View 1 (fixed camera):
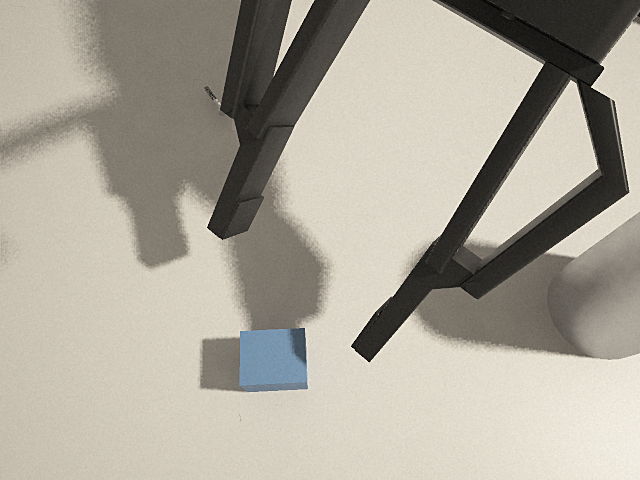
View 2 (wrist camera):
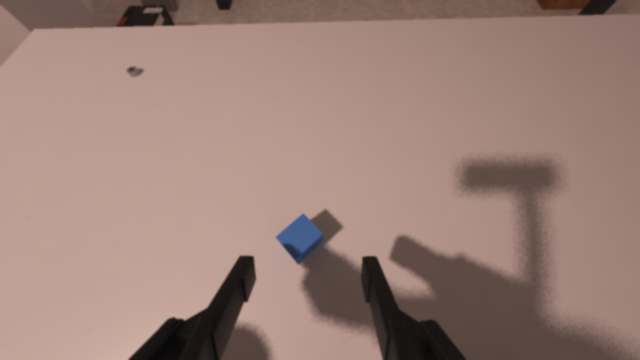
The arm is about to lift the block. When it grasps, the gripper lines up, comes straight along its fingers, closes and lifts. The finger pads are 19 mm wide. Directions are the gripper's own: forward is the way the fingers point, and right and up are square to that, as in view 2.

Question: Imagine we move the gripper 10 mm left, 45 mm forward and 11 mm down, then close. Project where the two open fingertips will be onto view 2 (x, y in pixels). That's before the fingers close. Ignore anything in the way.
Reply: (259, 243) and (341, 243)

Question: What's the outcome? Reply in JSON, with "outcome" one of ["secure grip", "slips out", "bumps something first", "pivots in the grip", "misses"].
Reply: {"outcome": "secure grip"}
